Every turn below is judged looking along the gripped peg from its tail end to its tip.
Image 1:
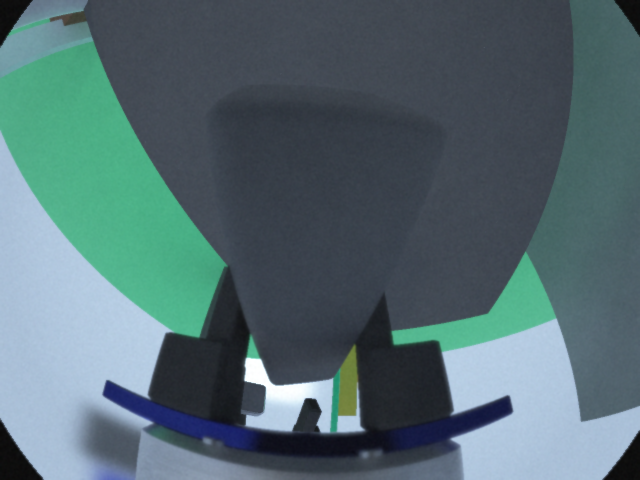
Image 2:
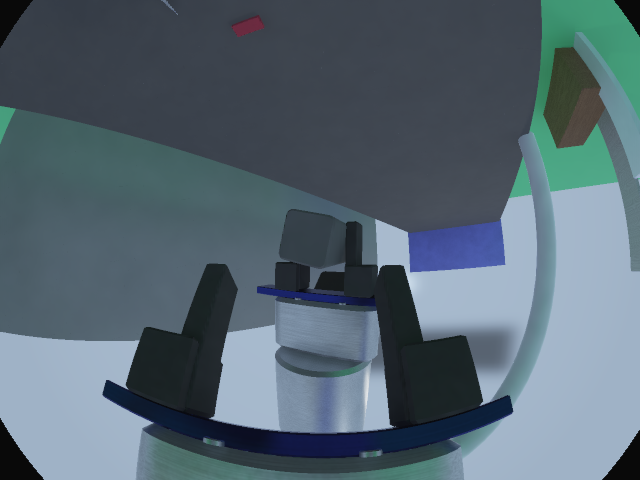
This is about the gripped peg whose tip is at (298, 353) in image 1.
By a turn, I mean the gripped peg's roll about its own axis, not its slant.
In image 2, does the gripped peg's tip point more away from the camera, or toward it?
Toward
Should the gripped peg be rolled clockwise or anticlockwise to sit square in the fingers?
Clockwise
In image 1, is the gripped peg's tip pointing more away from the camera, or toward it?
Away
